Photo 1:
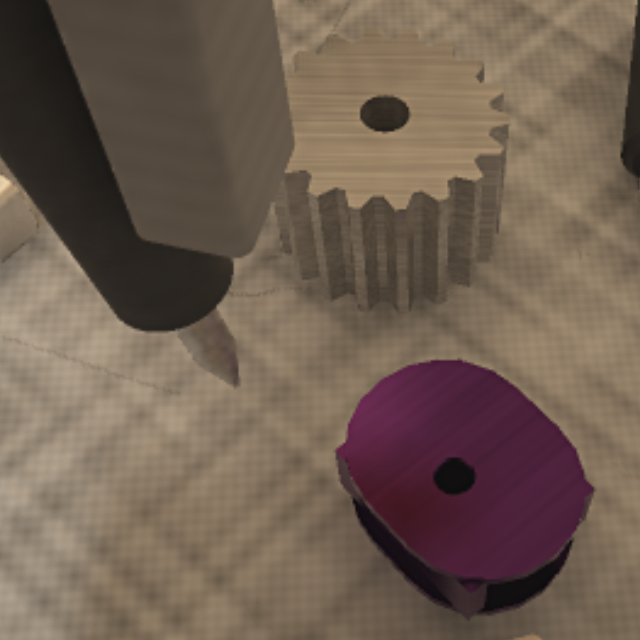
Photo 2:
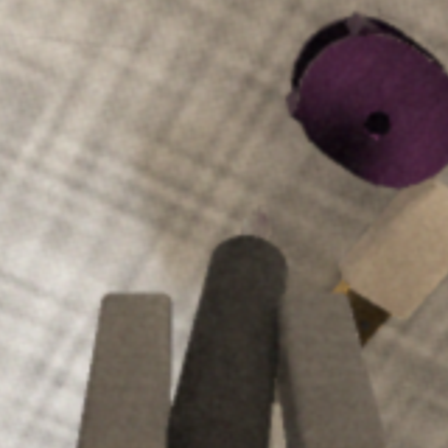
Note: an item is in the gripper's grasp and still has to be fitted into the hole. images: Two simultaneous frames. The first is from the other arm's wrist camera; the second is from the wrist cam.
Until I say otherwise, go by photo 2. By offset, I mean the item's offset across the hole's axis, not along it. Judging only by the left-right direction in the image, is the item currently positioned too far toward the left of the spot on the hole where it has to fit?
Yes
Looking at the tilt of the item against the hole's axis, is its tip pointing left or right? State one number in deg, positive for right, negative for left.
9
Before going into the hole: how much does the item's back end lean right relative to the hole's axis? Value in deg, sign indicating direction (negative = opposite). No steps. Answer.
-9
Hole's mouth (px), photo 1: (454, 475)
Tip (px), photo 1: (236, 385)
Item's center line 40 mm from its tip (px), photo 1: (62, 103)
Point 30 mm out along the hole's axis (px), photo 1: (462, 345)
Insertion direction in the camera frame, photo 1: [-0.05, 0.47, 0.88]
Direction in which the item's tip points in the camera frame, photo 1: [0.11, 0.46, 0.88]
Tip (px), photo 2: (259, 207)
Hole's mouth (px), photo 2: (377, 124)
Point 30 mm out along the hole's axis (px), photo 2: (413, 196)
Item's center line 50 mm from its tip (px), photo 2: (221, 415)
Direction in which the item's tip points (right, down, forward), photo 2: [0.15, -0.39, 0.91]
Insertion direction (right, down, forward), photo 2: [0.00, -0.36, 0.93]
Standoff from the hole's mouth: 22.3 mm
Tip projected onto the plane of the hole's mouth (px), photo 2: (252, 152)
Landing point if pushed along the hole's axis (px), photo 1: (265, 477)
